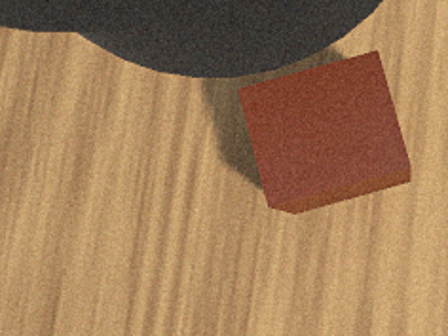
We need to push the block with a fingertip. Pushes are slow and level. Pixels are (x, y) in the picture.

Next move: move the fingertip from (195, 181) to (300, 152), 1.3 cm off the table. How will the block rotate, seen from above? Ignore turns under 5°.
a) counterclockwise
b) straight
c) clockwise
b

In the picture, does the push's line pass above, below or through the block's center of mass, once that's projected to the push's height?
Through it

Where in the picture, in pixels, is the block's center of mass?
(332, 139)
